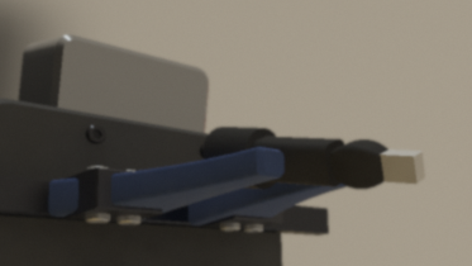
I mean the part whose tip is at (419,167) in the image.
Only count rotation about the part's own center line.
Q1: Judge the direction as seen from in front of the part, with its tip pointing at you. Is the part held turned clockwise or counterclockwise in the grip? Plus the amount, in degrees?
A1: counterclockwise, 24°
